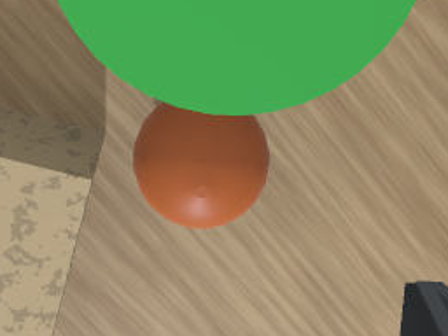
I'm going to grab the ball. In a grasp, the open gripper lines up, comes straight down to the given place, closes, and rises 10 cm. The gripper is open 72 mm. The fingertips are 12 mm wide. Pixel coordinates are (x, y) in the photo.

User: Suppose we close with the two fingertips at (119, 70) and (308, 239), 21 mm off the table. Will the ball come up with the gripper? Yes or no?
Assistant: Yes
